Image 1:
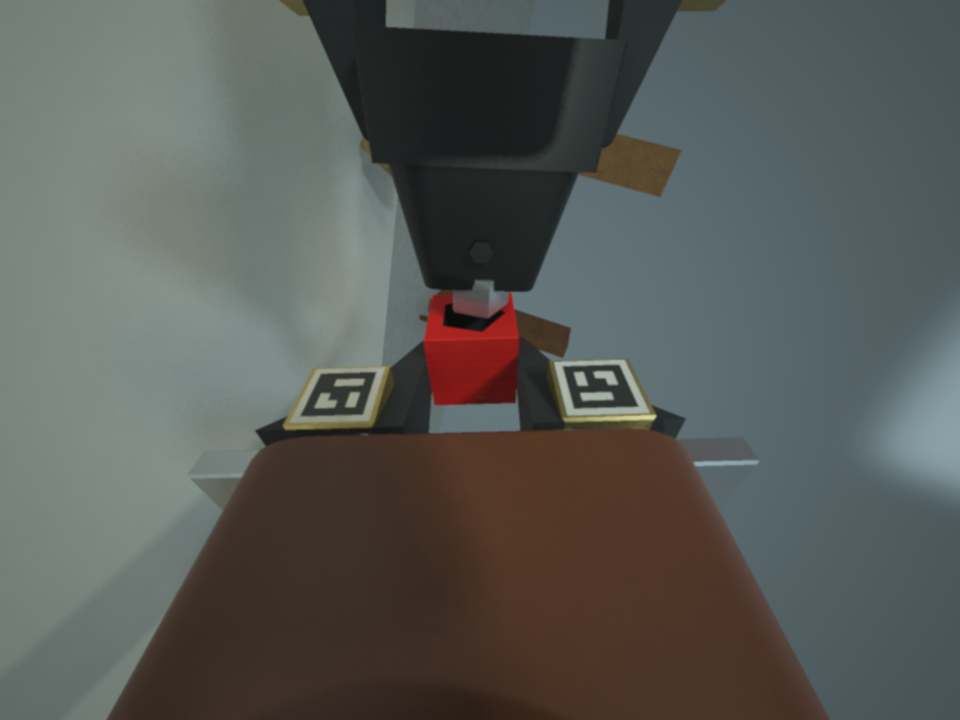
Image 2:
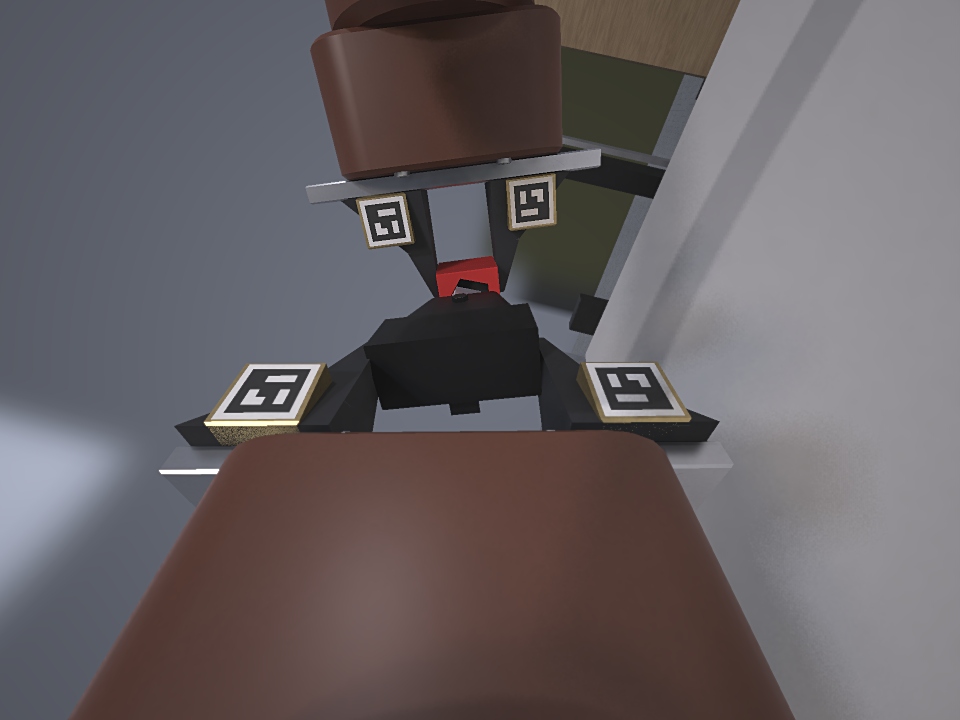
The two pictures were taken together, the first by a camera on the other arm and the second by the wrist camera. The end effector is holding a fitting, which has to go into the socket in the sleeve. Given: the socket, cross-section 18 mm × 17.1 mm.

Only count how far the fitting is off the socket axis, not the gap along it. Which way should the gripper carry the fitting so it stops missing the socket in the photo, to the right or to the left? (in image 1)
It should carry it to the left.
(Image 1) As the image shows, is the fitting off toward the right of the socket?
Yes
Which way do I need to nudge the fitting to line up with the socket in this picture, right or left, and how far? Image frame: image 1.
Left, 1.9 mm
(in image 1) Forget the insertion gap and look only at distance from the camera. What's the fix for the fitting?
Move it toward the camera.
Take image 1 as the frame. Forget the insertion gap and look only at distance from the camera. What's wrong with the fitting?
Too far from the camera.
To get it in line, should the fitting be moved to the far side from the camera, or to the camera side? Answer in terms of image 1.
To the camera side, 0.6 mm.
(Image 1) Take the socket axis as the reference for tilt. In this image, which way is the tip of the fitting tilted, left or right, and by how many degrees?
Left, 4 degrees
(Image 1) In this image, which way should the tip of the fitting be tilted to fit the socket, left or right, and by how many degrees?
Right, 4 degrees
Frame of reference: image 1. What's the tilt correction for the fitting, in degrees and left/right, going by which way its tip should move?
4° right
